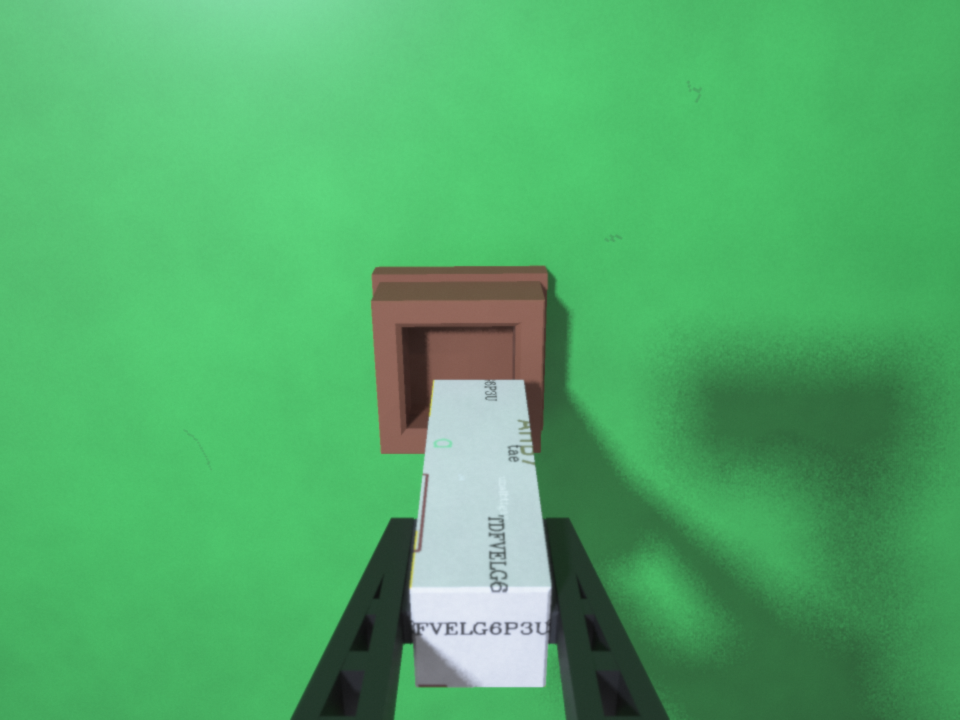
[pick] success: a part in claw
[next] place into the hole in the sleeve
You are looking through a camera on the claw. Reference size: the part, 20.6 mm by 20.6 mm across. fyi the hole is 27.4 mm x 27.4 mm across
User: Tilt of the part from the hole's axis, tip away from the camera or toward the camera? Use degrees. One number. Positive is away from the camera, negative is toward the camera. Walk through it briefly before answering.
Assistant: Tip at (478, 417)
50 mm back along its center line: (479, 563)
If it were straight, that would be at (478, 548)
The difference has a component of 15.5 px away from the camera
At about 4.8 px/mm, that's 15.5 / 4.8 = 3.2 mm
Its rear end leans asin(3.2 / 50) = 4° that way, so its tip points toward the camera
=> -4
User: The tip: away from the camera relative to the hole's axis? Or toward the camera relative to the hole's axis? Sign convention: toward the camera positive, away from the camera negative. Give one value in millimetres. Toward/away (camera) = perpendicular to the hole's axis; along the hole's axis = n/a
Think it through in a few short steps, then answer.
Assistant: Tip at (478, 417), hole at (459, 380)
Gap along the axis ≈ 9.7 mm
Pushed straight in, it lands at (478, 400)
Its miss has a component of 18.6 px away from the camera
Scale that way ≈ 3.69 px/mm
Offset = 18.6 / 3.69 = 5.0 mm
=> -5.0
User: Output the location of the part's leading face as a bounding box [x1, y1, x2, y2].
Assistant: [435, 380, 521, 453]
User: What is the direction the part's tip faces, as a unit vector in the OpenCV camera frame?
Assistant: [-0.01, -0.43, 0.90]
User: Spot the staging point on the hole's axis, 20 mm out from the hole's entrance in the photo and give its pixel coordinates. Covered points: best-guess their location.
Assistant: (456, 417)
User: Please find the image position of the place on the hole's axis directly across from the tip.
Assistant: (458, 397)
